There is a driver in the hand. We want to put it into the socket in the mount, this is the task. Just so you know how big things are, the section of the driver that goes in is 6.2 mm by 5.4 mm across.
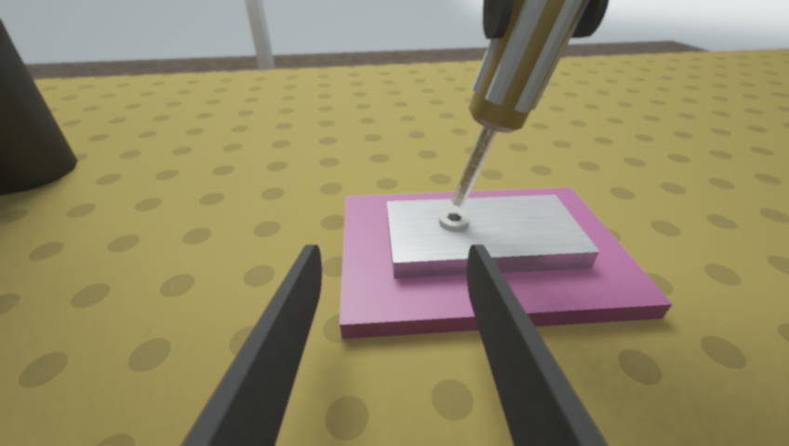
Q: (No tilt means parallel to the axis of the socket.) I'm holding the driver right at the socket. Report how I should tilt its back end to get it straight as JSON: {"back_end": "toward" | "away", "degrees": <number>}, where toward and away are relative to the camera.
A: {"back_end": "toward", "degrees": 5}
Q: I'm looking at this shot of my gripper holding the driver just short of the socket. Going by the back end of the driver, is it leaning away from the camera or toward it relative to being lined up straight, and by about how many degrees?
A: Away from the camera, 5°
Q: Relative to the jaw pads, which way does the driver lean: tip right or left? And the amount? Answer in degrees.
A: left, 15°
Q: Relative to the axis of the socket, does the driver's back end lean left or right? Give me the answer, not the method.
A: right
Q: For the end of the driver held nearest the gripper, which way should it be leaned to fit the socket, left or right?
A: left
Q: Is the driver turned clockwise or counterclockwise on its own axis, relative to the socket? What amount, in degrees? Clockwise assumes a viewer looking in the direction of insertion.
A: Unclear from this view: probably between 42° clockwise and 12° clockwise. A closer look or another angle would help.
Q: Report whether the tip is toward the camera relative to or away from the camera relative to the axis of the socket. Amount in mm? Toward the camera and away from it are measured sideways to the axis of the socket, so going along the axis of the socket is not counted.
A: away, 0.6 mm
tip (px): [456, 203]
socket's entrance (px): [454, 216]
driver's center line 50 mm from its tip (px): [505, 94]
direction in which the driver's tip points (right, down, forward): [-0.27, 0.79, 0.56]
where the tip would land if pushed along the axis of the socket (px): [455, 216]
